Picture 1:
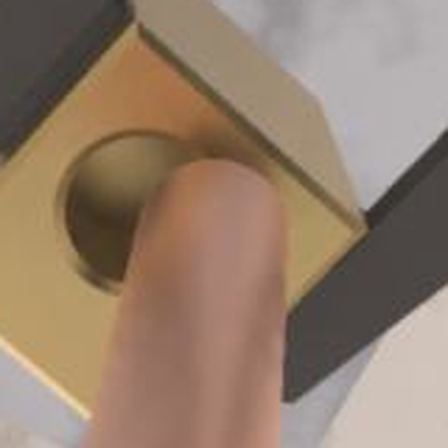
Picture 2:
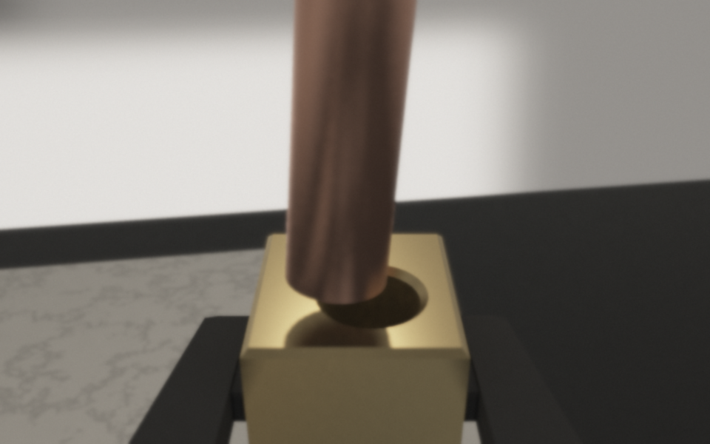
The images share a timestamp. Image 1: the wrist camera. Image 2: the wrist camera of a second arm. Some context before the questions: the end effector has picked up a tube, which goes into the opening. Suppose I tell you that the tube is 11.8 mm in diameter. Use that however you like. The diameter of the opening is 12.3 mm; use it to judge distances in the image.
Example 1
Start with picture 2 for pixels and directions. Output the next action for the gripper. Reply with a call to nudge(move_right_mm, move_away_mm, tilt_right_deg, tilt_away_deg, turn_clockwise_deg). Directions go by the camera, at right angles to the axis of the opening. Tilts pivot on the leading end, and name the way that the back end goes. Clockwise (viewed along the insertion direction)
nudge(4.3, 3.7, -4, -3, 0)
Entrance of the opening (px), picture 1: [140, 215]
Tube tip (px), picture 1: [213, 233]
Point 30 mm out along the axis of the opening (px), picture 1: [150, 332]
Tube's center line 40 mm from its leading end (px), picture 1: [189, 400]
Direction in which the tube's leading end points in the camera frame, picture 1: [0.10, -0.42, 0.90]
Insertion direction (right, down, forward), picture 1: [0.01, -0.43, 0.90]
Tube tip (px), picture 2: [336, 276]
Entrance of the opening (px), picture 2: [371, 294]
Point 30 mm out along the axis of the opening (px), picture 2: [375, 52]
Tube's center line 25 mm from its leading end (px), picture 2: [351, 59]
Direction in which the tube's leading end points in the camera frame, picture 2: [-0.07, 0.90, 0.43]
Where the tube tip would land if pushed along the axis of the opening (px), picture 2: [336, 311]
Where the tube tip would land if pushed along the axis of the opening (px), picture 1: [210, 216]
